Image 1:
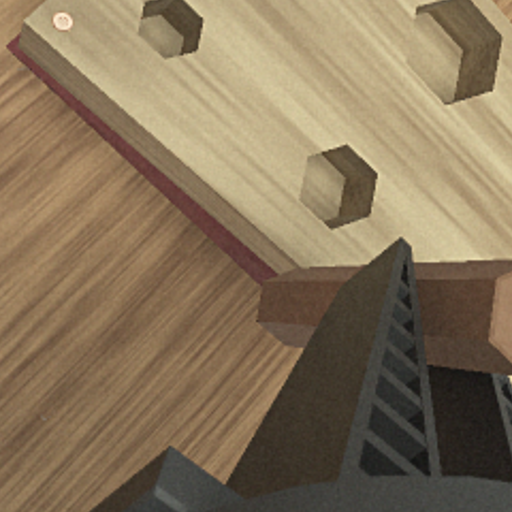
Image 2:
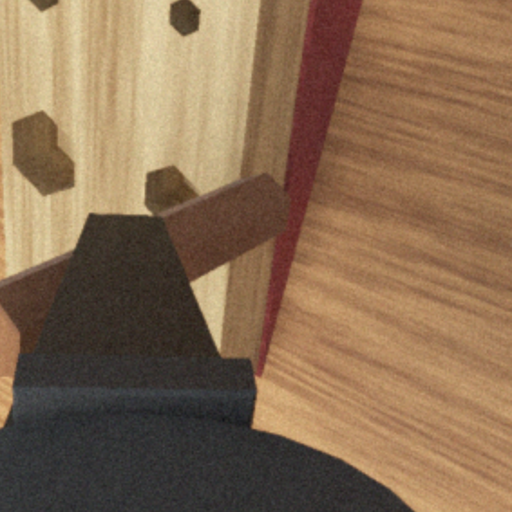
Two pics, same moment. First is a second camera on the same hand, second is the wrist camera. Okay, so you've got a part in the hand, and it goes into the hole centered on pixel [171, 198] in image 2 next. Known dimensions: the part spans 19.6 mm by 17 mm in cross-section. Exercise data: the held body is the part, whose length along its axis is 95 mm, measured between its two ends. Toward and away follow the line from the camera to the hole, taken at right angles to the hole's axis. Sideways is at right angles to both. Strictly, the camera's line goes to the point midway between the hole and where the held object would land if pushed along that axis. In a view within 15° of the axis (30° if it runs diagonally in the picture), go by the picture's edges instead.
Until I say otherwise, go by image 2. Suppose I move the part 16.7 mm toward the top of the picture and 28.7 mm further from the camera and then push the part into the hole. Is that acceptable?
No. Swing the part's tail end 7 deg toward the bottom of the picture and 3 deg nearer to the camera, pivoting on its tip. Then make that move, and guide it straight in.
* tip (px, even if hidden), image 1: (290, 306)
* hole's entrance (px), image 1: (339, 186)
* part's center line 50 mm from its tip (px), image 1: (393, 310)
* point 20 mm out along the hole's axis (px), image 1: (369, 184)
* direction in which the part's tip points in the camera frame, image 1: [-0.58, 0.05, 0.81]
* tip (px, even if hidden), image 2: (263, 204)
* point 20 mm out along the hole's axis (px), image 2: (133, 222)
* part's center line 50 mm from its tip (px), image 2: (145, 260)
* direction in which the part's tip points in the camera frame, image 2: [0.63, -0.26, 0.73]
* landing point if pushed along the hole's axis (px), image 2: (268, 200)
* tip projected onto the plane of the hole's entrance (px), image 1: (287, 305)

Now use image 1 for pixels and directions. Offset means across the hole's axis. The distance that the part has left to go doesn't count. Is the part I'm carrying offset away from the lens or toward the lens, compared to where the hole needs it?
It's offset toward the lens.

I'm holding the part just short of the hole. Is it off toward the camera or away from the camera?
It's off toward the camera.

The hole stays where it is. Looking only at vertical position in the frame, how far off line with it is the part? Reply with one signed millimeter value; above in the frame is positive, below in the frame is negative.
-31.1 mm

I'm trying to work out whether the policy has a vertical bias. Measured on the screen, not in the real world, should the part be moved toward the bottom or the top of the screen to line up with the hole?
Top
